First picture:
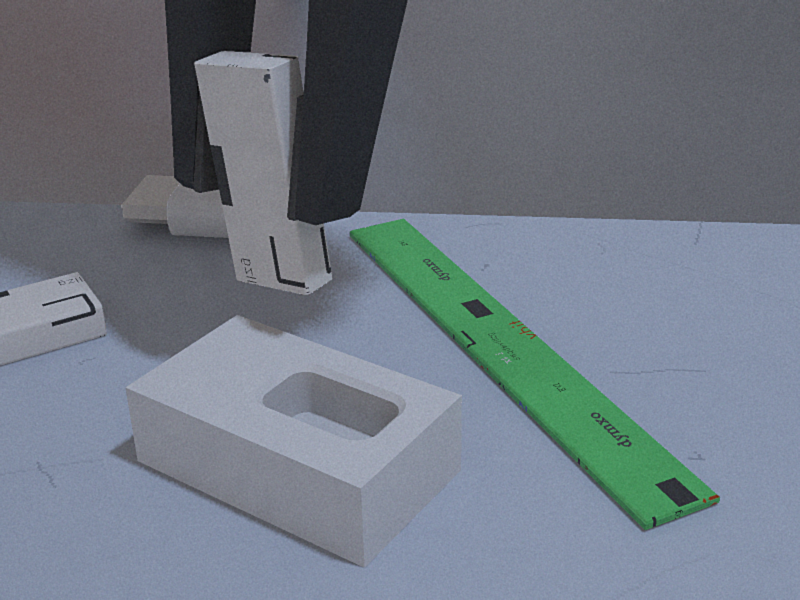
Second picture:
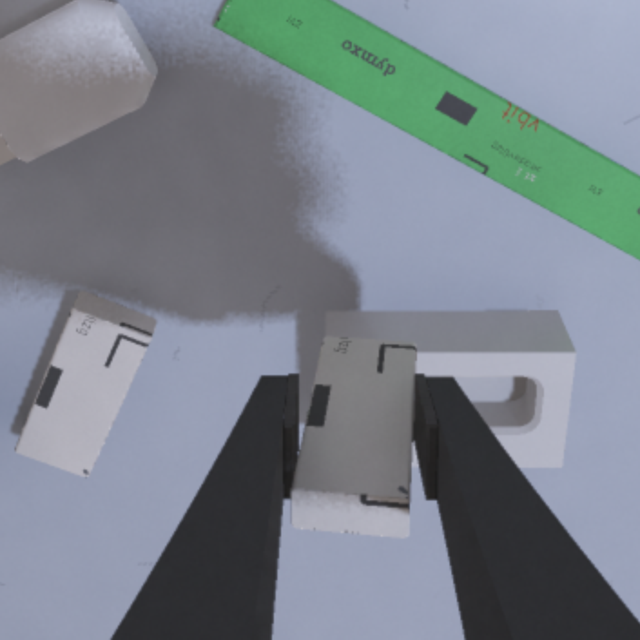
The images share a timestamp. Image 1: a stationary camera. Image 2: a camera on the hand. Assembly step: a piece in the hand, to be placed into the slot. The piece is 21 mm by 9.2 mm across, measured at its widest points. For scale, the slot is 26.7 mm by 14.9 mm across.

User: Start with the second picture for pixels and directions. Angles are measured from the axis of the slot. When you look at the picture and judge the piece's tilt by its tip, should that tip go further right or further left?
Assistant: The tip should go further left.

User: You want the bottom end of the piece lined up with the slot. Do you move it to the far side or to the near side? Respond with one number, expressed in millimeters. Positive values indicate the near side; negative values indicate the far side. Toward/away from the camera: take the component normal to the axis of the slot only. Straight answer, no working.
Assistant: -25.1

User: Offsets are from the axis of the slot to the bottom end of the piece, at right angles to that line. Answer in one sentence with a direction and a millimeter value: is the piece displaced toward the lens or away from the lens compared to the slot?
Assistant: It is displaced 25.1 mm toward the lens.

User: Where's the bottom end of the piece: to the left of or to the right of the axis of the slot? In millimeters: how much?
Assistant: 23.7 mm left

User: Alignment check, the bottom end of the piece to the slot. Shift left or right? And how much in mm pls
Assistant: 23.7 mm right

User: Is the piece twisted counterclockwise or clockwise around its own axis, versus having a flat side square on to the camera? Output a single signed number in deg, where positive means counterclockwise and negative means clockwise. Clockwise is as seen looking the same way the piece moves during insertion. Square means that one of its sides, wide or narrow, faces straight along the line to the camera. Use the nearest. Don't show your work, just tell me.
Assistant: 5
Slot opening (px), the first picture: (329, 399)
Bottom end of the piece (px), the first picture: (284, 279)
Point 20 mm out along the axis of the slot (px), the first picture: (324, 312)
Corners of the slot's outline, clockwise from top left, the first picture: (253, 397), (300, 362), (406, 402), (362, 440)
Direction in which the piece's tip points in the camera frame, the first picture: [0.11, 0.89, 0.44]
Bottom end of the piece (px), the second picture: (369, 356)
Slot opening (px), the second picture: (481, 405)
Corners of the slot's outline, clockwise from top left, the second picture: (427, 379), (539, 379), (534, 430), (425, 430)
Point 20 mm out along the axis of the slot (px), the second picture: (495, 461)
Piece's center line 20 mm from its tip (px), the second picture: (362, 411)
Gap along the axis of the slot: 9.4 mm
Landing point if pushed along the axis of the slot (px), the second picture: (367, 333)
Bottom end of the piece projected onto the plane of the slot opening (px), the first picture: (287, 316)
